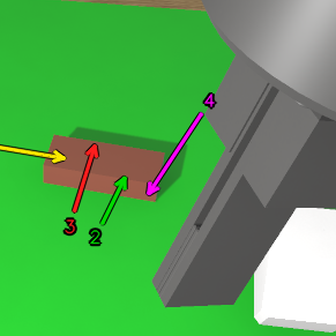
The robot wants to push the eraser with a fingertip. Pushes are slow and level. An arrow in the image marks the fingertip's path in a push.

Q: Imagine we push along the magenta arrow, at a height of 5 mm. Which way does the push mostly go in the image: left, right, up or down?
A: down

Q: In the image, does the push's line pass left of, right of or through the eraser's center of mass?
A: Right of it

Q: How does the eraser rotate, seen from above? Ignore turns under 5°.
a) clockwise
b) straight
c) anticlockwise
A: a
